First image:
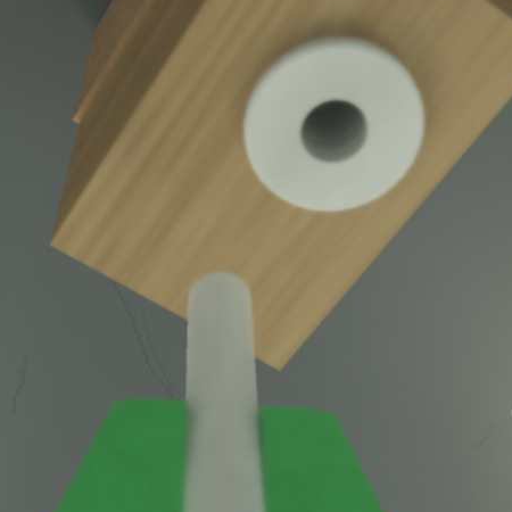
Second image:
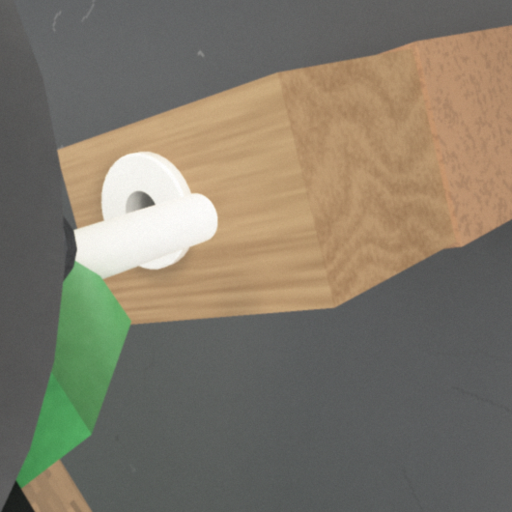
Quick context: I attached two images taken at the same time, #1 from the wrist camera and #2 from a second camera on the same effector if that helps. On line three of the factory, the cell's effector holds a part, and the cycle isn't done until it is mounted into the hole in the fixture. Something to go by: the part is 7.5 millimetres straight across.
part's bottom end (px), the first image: (219, 298)
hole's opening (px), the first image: (334, 131)
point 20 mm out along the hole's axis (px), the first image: (352, 207)
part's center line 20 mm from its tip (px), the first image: (221, 396)
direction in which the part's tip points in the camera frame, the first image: [0.03, -0.58, 0.82]
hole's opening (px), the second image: (141, 212)
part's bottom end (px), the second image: (198, 217)
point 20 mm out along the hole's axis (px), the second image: (58, 238)
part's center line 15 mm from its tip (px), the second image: (130, 240)
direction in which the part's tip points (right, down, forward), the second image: [0.71, -0.27, 0.65]
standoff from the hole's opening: 0.0101 m
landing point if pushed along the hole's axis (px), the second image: (238, 204)
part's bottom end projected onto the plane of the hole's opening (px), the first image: (218, 257)
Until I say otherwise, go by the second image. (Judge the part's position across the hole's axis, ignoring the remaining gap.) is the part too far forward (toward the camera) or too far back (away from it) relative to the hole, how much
too far forward, 21.6 mm
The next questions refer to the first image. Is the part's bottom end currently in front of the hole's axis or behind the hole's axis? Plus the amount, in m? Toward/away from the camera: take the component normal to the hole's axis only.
0.0150 m behind
